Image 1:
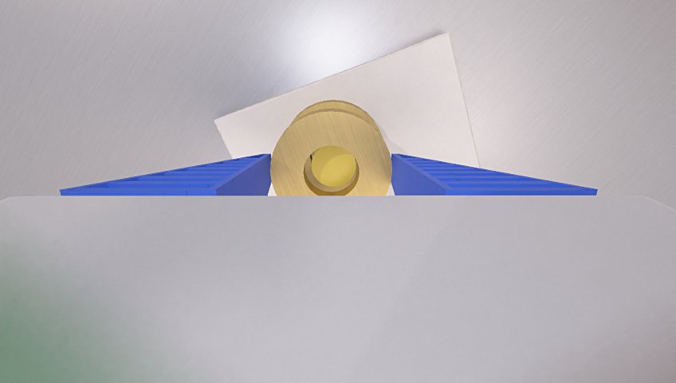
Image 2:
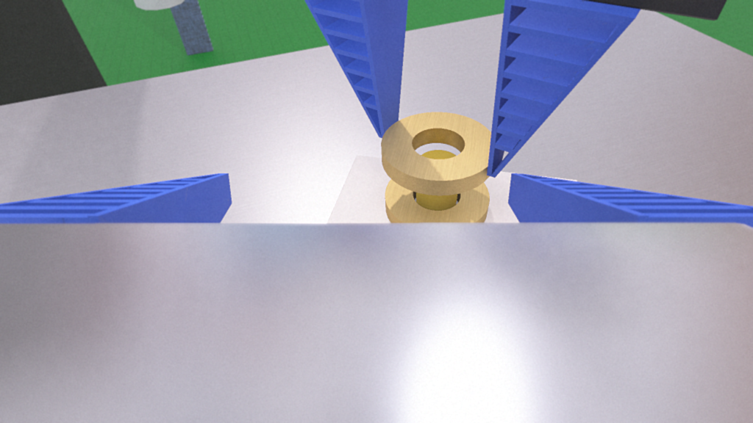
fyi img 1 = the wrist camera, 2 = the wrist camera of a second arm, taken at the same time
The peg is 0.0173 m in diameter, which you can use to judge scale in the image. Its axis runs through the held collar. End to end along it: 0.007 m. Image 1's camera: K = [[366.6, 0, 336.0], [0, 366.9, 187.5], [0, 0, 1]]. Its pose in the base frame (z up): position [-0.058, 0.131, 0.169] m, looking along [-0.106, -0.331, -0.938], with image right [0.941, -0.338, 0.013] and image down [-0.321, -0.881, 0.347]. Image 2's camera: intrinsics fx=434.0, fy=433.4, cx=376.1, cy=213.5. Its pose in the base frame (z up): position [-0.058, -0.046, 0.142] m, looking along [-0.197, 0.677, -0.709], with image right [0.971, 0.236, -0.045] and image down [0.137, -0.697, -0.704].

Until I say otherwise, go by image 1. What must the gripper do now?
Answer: It's lined up and straight, so push it straight on.
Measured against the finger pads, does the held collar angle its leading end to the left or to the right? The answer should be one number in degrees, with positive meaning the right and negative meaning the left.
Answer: 0
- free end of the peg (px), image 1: x=333, y=165
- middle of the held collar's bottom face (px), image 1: x=331, y=166
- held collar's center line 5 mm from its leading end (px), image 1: x=331, y=170
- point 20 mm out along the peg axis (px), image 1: x=334, y=183
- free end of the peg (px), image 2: x=438, y=162
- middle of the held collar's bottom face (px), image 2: x=437, y=158
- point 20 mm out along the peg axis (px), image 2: x=442, y=120
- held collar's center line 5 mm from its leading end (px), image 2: x=437, y=148
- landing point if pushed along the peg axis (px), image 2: x=437, y=161
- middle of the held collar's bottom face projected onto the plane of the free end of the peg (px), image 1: x=331, y=165
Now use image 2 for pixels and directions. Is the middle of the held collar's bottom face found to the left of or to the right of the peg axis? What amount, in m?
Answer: 0.001 m left
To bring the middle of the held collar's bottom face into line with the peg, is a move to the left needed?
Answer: no
